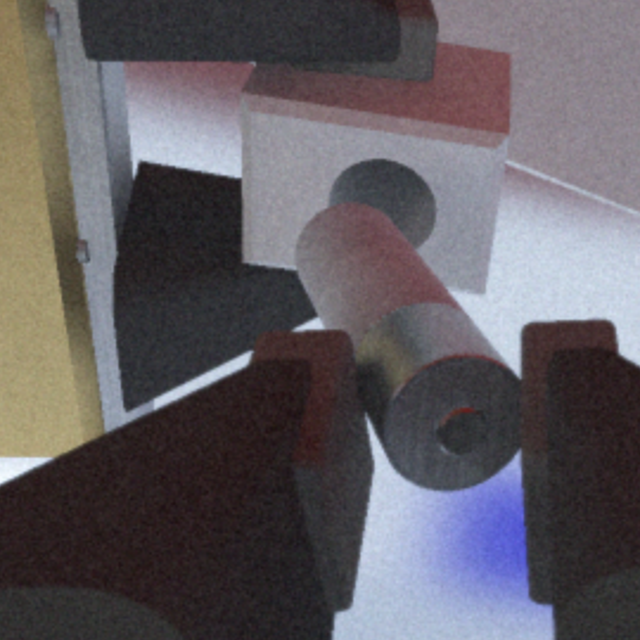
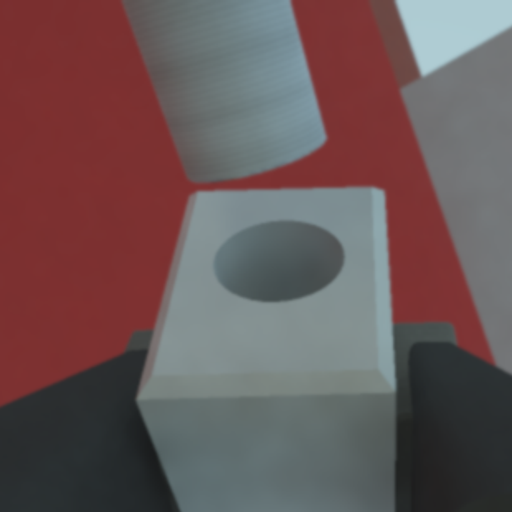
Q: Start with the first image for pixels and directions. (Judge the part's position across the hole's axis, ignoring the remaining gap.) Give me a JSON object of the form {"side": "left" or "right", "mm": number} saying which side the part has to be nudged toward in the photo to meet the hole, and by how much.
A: {"side": "right", "mm": 2.9}
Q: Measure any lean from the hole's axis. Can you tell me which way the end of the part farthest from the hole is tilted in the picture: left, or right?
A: Right
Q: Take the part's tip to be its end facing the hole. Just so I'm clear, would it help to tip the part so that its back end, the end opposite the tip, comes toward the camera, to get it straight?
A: No
